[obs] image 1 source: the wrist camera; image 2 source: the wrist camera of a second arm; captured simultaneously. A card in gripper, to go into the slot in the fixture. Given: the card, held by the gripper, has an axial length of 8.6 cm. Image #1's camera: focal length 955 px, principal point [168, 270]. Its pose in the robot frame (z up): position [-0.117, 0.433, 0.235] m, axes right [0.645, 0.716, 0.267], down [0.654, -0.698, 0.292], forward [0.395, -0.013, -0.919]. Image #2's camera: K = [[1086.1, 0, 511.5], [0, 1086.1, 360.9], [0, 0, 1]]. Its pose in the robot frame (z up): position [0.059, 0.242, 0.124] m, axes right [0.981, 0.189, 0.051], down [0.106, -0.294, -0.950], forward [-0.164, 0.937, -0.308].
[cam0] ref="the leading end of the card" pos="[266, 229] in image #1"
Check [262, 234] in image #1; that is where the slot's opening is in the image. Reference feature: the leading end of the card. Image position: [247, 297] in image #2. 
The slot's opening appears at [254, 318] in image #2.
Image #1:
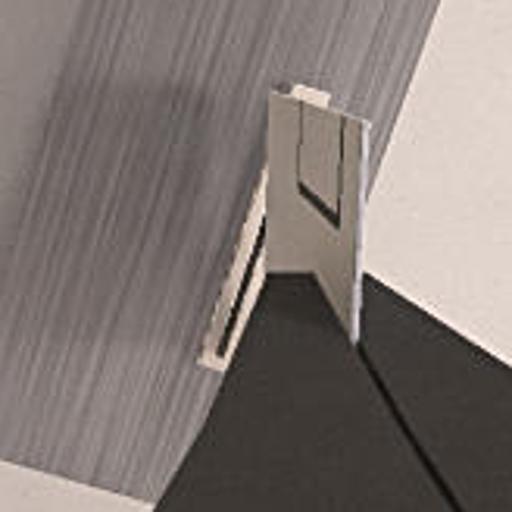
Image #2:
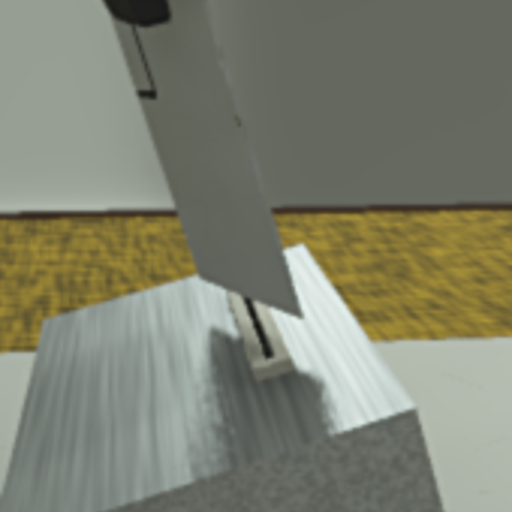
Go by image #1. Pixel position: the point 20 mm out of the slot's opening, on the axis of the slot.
[273, 254]
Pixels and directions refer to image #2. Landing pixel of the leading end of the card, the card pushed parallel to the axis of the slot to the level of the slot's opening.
[253, 315]
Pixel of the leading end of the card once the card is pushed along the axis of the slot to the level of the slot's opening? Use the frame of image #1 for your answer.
[264, 225]
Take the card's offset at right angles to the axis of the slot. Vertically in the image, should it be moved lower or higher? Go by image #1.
Lower
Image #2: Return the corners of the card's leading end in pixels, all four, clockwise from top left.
[201, 280], [205, 278], [301, 317], [297, 318]
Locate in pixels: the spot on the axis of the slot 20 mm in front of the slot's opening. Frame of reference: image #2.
[225, 228]
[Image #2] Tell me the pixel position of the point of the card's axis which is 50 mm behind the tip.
[169, 57]
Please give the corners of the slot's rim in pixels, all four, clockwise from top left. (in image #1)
[301, 104], [310, 107], [224, 355], [216, 353]
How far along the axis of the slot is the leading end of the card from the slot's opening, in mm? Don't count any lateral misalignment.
4.3 mm
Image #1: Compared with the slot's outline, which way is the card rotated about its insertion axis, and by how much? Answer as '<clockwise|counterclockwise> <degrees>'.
counterclockwise 17
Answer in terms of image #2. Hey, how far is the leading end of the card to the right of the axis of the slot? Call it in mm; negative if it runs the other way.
-0.1
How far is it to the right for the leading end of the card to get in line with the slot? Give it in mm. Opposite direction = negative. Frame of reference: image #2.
0.1
